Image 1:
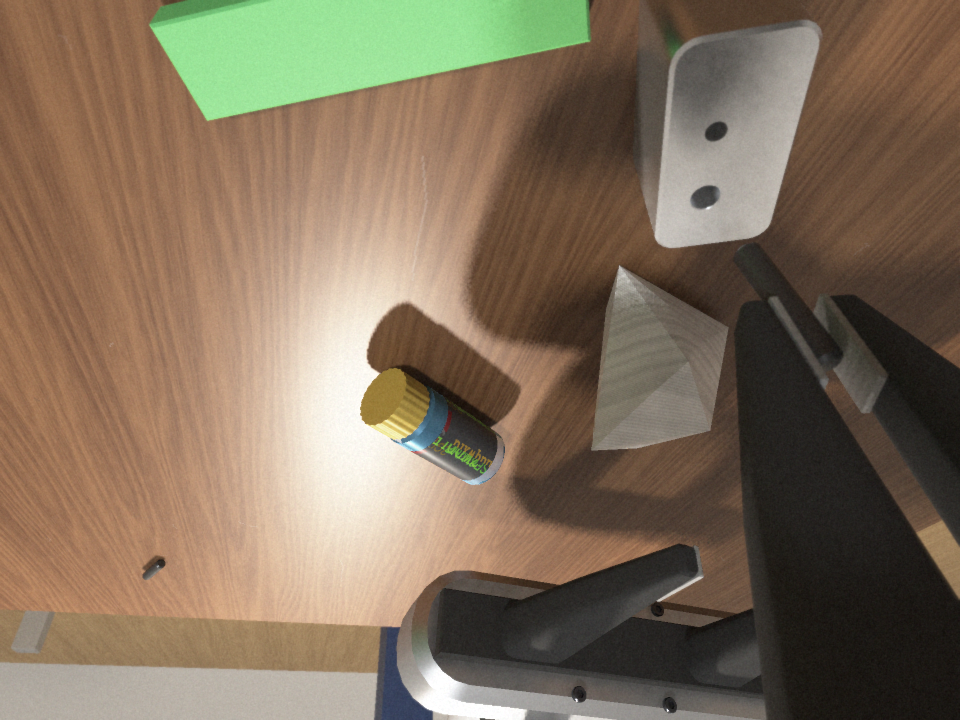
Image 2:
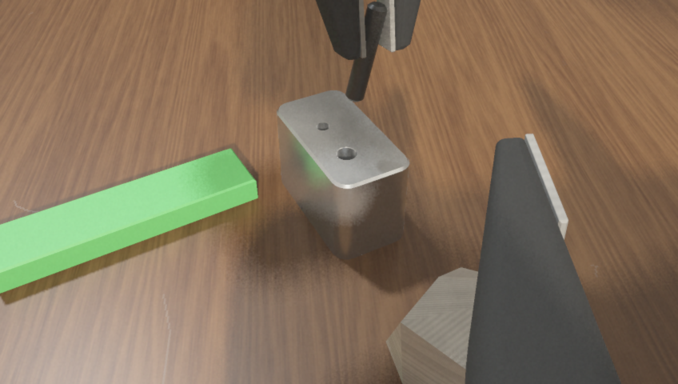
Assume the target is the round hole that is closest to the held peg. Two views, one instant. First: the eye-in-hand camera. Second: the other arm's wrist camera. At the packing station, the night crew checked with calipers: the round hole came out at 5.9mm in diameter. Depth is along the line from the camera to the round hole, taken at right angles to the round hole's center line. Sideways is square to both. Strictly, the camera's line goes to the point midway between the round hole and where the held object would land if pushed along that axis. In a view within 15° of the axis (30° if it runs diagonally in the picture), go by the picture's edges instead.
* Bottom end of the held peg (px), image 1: [744, 250]
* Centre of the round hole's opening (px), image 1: [705, 197]
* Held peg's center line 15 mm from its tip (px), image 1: [788, 308]
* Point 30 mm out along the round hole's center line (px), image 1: [746, 306]
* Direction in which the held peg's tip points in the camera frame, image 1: [-0.24, -0.77, 0.59]
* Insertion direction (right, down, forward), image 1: [-0.02, -0.80, 0.61]
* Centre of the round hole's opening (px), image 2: [346, 153]
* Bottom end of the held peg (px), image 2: [354, 98]
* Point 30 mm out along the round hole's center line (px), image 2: [347, 63]
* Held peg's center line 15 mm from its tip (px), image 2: [366, 49]
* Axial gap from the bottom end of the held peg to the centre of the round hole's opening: 17.5 mm
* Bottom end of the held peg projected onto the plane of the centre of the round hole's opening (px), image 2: [353, 148]
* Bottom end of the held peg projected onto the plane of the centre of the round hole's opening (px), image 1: [720, 191]
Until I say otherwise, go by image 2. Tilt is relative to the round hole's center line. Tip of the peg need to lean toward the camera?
No
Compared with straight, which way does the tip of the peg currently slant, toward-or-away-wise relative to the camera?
Toward the camera
